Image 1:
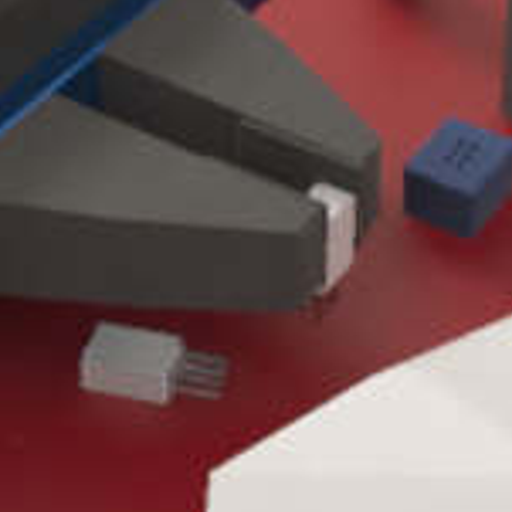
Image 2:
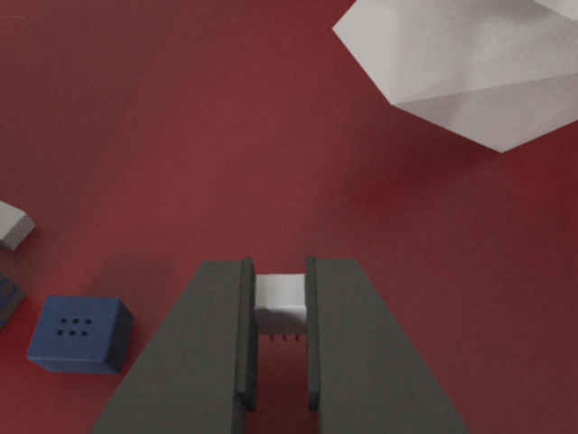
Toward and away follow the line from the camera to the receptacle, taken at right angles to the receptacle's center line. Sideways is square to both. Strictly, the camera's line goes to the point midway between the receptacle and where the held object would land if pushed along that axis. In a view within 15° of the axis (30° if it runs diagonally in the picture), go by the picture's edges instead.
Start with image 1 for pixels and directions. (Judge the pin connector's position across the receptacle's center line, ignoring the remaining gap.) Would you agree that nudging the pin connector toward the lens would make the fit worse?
Yes
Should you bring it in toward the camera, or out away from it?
Out away from it
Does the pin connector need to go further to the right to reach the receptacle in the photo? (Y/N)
Y
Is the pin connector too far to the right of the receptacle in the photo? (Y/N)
N
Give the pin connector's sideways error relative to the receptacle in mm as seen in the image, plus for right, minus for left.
-22.3 mm
